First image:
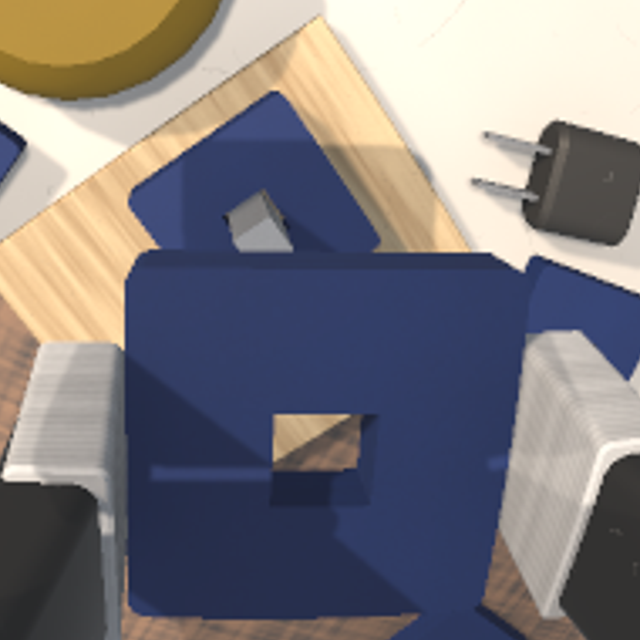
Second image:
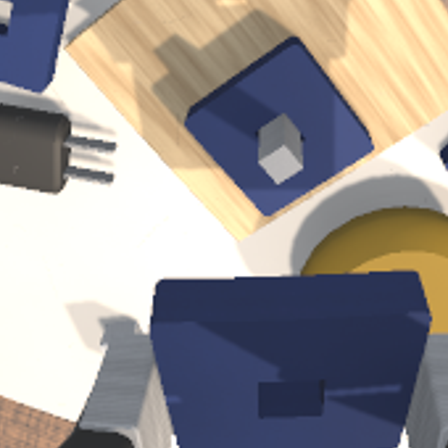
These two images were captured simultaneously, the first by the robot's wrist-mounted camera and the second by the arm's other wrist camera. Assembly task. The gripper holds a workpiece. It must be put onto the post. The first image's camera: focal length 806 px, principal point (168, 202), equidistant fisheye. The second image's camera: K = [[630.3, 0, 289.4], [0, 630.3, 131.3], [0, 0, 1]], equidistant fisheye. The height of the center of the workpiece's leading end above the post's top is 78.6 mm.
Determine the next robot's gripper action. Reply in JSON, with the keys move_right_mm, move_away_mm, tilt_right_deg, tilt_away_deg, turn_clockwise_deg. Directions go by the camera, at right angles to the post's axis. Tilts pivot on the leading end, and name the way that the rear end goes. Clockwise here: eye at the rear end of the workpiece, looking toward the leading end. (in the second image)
{"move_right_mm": -0.3, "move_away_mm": 0.3, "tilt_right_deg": -2, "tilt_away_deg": -6, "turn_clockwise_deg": -36}
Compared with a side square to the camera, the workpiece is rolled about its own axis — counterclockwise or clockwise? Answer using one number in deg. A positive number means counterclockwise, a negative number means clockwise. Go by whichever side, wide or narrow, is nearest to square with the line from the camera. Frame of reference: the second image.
-2.6
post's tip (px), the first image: (263, 246)
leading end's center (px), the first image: (314, 427)
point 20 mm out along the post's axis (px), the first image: (272, 276)
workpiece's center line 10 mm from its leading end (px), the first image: (323, 461)
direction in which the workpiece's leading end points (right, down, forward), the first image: [0.06, -0.13, 0.99]
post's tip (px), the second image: (281, 165)
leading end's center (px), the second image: (287, 357)
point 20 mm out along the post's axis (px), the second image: (282, 200)
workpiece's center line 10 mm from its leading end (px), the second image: (290, 399)
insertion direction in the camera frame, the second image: [-0.03, -0.43, 0.90]
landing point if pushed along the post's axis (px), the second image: (281, 164)
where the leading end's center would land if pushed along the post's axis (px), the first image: (262, 247)
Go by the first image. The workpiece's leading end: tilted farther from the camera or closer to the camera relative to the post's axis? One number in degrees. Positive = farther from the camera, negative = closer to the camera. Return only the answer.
6.5
